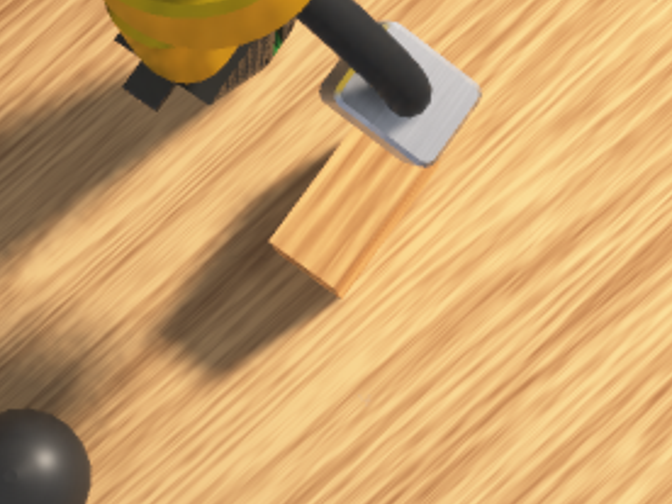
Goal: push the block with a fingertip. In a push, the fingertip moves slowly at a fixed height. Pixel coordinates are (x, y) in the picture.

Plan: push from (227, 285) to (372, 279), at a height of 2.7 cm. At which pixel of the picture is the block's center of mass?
(356, 202)

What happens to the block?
It slides, and turns counterclockwise by about 25° (seen from above).
